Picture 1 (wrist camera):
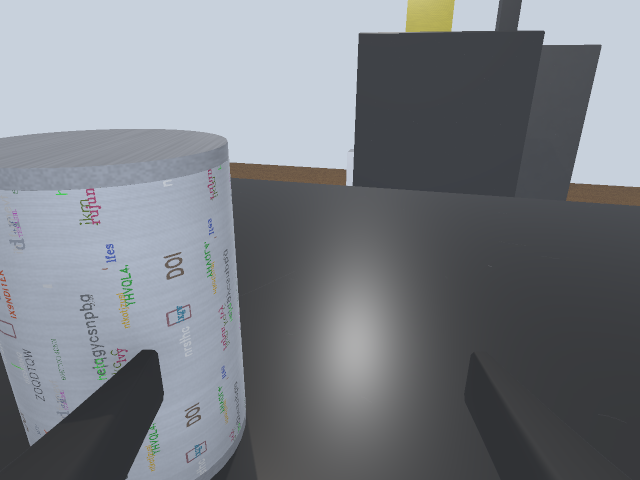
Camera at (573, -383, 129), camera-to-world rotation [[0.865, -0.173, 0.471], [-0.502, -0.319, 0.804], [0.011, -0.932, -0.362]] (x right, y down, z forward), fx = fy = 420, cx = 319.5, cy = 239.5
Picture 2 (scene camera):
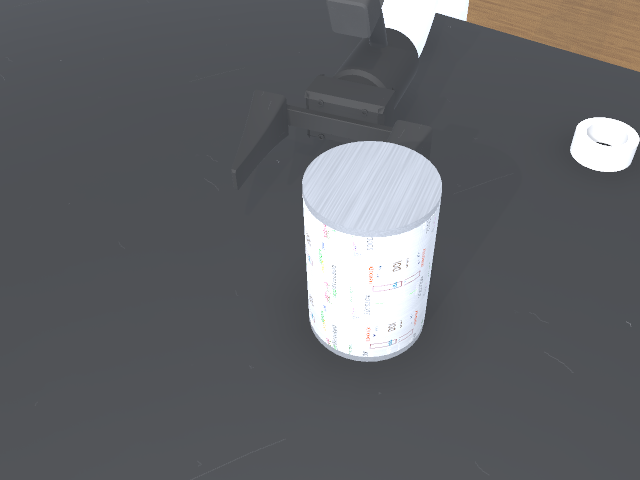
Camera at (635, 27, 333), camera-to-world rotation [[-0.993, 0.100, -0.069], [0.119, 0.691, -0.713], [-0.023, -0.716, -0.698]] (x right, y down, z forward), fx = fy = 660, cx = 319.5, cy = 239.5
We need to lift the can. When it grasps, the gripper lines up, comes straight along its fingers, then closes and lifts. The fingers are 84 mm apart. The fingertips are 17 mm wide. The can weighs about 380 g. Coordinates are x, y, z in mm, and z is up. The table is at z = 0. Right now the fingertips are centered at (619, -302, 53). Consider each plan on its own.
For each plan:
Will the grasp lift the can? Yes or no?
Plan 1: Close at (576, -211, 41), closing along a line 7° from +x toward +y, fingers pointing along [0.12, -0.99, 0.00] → No
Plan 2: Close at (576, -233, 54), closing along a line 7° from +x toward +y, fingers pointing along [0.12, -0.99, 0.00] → Yes
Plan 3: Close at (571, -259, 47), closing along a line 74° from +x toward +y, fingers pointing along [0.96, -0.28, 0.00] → No
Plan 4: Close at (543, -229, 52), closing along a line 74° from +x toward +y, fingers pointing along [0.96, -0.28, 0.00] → No
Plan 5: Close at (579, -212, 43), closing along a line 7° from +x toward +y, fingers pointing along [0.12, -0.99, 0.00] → No
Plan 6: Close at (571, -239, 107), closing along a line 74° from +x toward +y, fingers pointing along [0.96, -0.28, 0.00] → Yes
